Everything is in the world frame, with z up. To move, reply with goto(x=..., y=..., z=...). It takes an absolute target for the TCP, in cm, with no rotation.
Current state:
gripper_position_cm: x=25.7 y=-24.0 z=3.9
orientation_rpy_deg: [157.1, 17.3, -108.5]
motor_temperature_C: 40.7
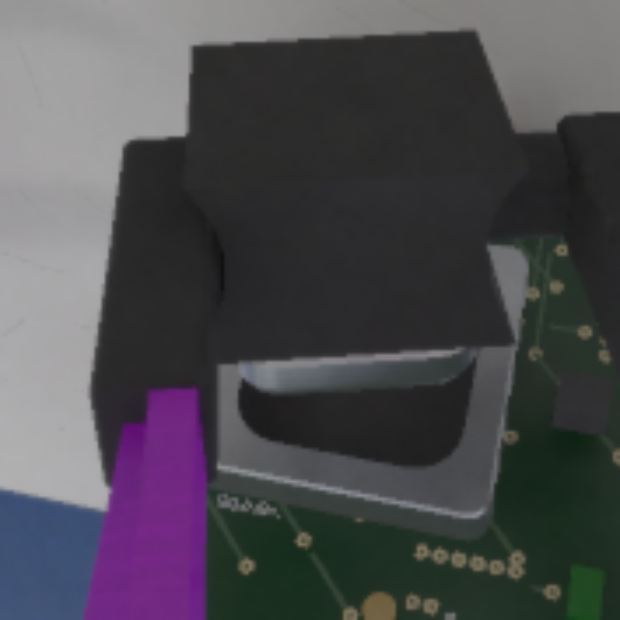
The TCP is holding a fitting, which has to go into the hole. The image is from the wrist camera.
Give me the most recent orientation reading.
[157.1, 17.3, -108.5]

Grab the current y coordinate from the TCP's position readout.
-24.0
